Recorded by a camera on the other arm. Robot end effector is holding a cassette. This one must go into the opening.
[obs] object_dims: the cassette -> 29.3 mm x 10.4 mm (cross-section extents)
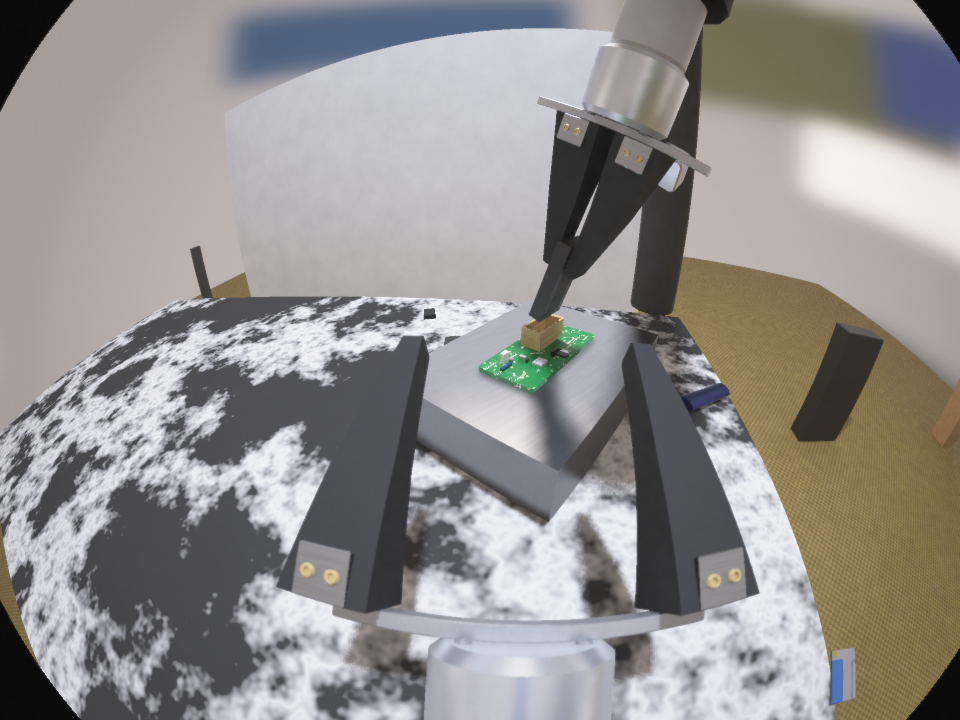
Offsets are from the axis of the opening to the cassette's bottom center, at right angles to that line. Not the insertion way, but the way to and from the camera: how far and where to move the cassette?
4.4 mm farther from the camera
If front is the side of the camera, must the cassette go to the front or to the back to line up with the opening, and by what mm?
To the back, 4.4 mm.
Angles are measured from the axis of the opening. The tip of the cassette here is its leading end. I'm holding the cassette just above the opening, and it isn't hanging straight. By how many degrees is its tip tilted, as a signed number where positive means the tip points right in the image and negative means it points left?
-17°
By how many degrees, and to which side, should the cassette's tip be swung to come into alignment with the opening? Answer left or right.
17 degrees, right
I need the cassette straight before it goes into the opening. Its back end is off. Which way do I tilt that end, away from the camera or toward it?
Away from the camera.
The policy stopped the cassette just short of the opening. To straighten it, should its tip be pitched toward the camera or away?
Its tip should be pitched toward the camera.
